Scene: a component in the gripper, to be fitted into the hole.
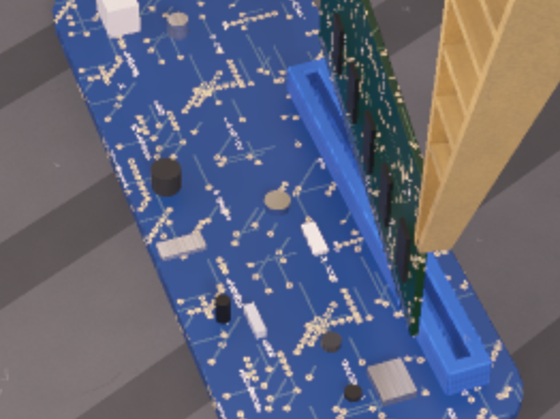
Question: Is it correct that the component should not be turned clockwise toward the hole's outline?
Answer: Yes
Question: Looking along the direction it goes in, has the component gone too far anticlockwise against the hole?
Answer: No
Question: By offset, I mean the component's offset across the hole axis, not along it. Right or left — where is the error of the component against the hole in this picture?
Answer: Left
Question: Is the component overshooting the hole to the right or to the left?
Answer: left
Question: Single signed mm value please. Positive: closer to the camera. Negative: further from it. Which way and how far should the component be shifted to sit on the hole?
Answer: -1.2
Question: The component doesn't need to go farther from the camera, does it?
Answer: Yes, it does.
